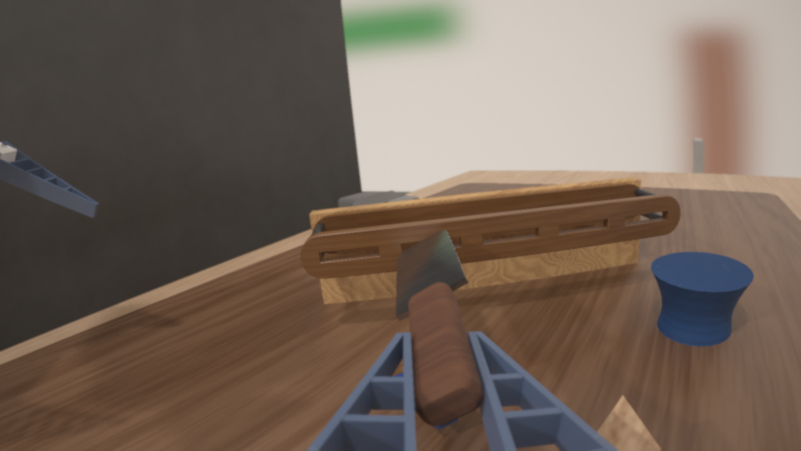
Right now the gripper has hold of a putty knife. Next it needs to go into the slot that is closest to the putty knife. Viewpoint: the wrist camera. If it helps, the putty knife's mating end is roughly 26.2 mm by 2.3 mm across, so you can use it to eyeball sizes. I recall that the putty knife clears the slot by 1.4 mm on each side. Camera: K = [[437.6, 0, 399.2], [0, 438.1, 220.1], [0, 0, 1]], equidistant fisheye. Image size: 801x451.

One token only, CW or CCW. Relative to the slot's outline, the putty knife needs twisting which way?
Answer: CW
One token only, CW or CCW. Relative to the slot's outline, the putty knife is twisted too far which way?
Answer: CCW
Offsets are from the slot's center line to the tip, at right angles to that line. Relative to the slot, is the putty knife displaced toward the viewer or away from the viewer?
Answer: Toward the viewer
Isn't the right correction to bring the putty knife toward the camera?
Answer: No
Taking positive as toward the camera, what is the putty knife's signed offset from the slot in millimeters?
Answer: +3.9 mm
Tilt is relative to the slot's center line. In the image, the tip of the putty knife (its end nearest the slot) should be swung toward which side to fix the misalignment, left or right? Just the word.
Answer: left
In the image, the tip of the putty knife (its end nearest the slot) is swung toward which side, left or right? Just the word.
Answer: right
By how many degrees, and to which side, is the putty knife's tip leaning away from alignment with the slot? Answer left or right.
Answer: 2 degrees, right
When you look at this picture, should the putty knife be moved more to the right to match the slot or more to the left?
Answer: right
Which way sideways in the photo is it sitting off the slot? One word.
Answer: left
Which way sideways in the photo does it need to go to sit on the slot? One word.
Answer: right
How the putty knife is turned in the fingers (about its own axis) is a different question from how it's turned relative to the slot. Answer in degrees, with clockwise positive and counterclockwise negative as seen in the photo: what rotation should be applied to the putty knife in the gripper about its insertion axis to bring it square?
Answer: +32°
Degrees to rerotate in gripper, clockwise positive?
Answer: +32°
